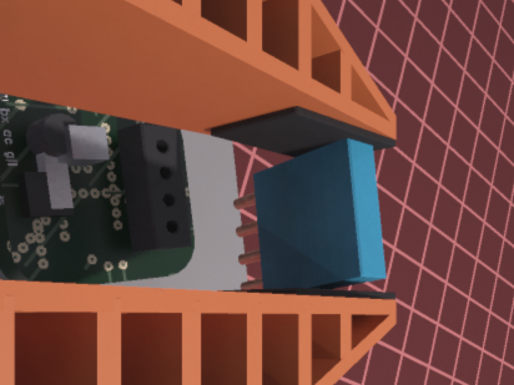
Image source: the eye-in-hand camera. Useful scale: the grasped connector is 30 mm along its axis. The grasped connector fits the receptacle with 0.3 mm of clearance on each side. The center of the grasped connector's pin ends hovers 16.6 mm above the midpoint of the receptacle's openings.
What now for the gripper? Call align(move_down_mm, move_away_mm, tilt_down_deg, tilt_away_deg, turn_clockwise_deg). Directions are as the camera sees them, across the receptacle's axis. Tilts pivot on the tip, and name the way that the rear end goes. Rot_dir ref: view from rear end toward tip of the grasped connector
align(-12.8, -1.7, 7, -4, -8)

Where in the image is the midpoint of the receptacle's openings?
[167, 186]

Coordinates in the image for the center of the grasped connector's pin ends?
[241, 245]

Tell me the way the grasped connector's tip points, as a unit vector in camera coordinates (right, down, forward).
[-0.76, 0.13, 0.64]

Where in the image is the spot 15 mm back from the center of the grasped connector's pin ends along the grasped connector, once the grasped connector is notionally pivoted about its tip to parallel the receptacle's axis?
[297, 240]

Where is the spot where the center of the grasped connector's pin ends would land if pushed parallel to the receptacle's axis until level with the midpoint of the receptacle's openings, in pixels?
[188, 251]

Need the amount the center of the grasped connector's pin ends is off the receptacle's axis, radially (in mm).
12.9 mm
